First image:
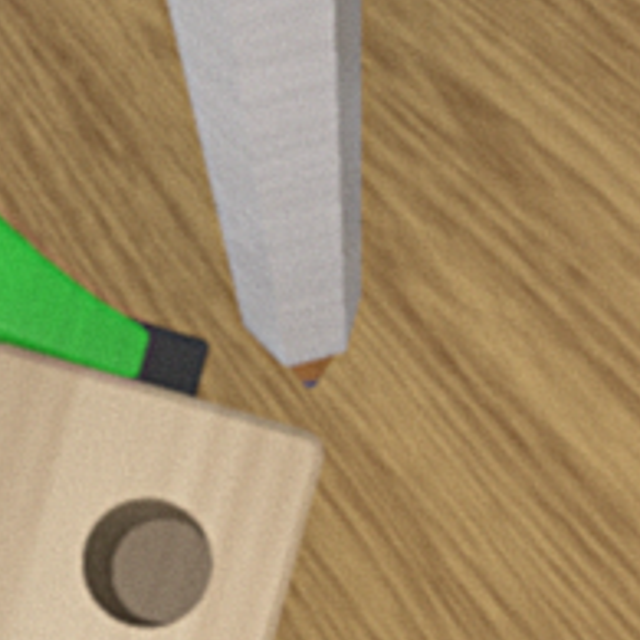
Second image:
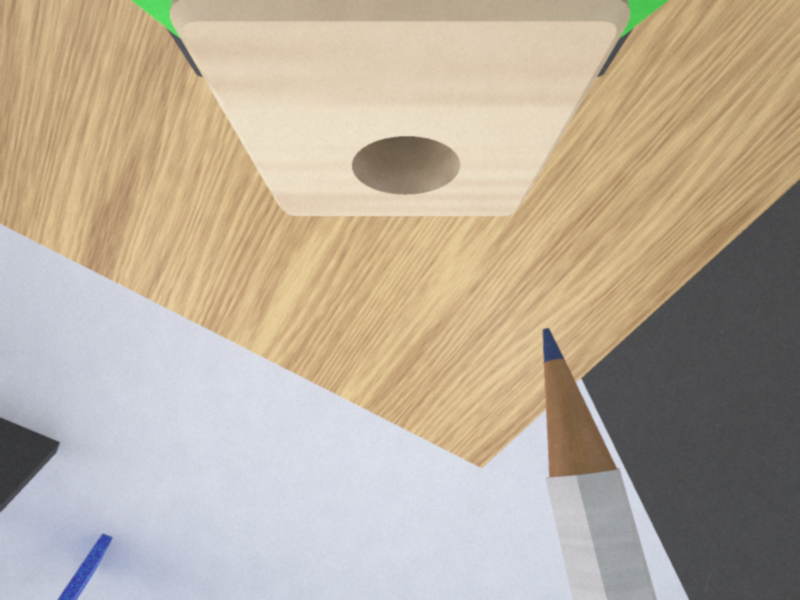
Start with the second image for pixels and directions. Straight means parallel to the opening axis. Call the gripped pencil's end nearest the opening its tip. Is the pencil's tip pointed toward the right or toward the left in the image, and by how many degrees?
Toward the left, 8°
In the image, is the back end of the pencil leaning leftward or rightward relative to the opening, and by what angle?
Rightward, 8°
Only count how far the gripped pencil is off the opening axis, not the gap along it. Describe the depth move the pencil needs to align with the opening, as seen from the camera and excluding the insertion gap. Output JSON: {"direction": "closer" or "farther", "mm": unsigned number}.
{"direction": "closer", "mm": 14.3}
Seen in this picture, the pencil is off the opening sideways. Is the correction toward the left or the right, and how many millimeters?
Toward the left, 16.9 mm
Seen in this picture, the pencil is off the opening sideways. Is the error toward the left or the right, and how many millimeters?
Toward the right, 16.9 mm
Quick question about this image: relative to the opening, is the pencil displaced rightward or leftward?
It's displaced rightward.
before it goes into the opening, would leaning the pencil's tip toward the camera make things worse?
no
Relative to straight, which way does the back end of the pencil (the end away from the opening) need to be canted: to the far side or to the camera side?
Far side
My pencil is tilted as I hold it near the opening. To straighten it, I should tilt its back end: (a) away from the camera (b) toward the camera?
a
